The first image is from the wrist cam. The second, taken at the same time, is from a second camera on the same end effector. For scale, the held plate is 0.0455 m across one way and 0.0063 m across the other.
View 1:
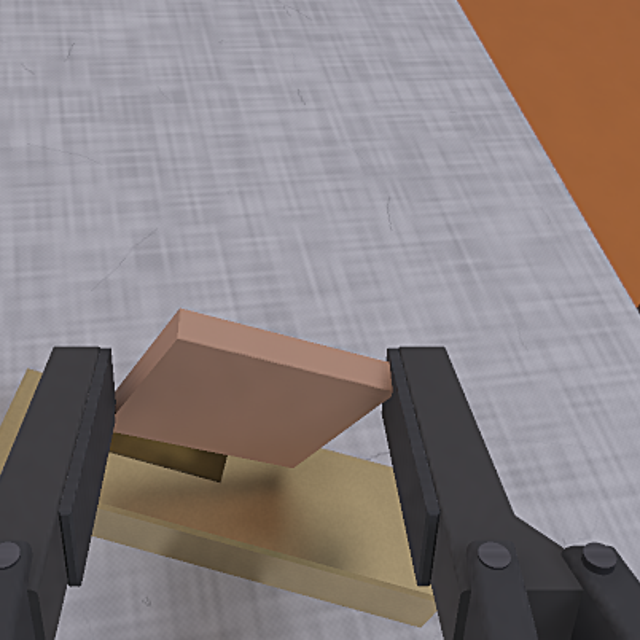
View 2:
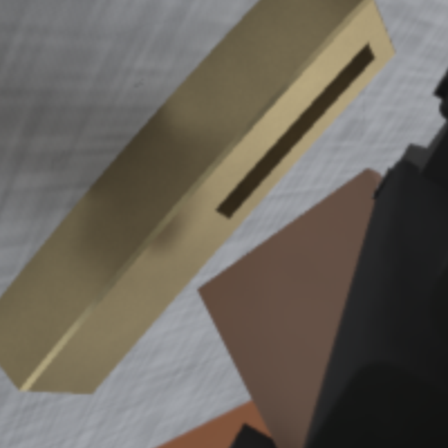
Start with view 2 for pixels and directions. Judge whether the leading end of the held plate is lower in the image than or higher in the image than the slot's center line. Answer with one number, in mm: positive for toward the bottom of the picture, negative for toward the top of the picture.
17.3

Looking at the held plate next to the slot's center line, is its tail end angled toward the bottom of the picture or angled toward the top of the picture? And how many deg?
Down, 18°

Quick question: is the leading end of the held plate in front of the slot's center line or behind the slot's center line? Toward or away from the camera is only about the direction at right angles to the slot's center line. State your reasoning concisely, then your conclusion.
View 2: leading end at (285, 232), slot at (296, 131)
View 1: leading end at (202, 436), slot at (127, 439)
Let g be the gap along the axis, d the offset away from view 2's camera, and s the offset downward in view 2
s ≈ 17.3 mm
In view 2 it looks 11.6 mm out along the axis: 0.91 g + 0.42 d - 0.02 s = 11.6
In view 1 it looks 1.2 mm out along the axis: 0.44 g + 0.87 d - 0.22 s = 1.2
Solving: g = 13.7 mm, d = -1.2 mm
=> In front

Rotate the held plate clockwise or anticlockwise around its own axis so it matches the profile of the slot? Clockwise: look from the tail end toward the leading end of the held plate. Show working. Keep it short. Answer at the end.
Across its leading end, its midline runs from (204, 289) to (373, 169)
Matched to the slot, that would run from (193, 287) to (380, 174)
So it's rolled about 13° anticlockwise
=> Clockwise
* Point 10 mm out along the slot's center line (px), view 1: (128, 419)
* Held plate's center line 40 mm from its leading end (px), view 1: (283, 359)
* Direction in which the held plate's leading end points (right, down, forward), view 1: [-0.43, 0.55, 0.72]
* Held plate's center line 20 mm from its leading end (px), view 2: (330, 316)
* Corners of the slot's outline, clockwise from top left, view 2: (367, 41), (375, 58), (229, 219), (214, 210)
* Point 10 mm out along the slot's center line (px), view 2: (329, 160)
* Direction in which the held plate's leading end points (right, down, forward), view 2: [-0.48, -0.83, 0.29]
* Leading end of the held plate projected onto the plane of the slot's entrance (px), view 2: (240, 190)
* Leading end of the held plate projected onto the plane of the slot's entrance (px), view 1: (196, 463)

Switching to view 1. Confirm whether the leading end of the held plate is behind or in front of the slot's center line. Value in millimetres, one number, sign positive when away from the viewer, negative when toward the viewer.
-4.0

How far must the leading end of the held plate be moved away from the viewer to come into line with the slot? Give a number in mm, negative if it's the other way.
4.0

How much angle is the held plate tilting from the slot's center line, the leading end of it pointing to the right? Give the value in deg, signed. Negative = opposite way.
-18

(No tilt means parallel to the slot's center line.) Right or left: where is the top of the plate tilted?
right
